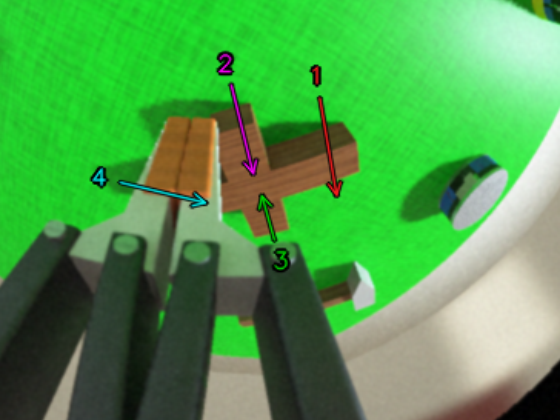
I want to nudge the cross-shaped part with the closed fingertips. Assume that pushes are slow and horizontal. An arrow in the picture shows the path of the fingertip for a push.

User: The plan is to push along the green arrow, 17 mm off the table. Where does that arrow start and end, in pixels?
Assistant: From (274, 240) to (262, 195)

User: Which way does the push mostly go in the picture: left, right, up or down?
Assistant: up

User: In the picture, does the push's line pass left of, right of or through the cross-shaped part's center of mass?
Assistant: Through it

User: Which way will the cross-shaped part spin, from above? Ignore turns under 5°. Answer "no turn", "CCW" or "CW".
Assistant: no turn
